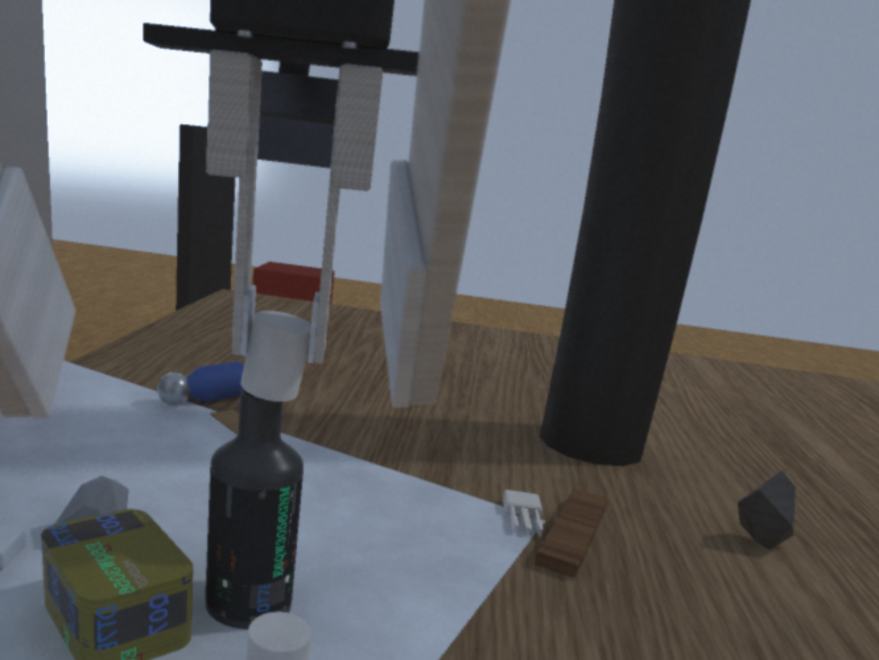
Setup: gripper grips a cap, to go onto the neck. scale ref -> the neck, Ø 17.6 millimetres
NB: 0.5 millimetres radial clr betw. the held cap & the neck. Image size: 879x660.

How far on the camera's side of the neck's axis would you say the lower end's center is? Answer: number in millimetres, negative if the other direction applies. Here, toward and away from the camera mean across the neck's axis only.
1
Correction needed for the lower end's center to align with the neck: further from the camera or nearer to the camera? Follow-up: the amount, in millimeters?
1 mm further
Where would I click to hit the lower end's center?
(269,388)
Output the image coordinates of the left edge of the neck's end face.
(240,391)
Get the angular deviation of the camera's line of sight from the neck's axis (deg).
71
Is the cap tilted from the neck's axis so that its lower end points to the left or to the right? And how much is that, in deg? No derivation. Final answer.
8° left
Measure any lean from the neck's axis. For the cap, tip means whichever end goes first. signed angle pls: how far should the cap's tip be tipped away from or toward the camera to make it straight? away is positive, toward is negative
-4°
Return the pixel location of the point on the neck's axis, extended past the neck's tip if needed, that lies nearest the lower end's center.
(262,387)
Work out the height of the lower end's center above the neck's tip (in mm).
2
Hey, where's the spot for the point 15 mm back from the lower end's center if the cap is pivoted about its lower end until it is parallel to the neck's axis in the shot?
(271,353)
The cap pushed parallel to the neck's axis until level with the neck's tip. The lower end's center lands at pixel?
(268,393)
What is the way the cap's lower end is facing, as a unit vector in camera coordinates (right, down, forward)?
[-0.24, 0.88, 0.41]
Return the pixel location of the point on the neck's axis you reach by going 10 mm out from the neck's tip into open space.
(263,369)
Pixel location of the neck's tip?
(262,392)
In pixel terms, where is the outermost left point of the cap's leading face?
(240,383)
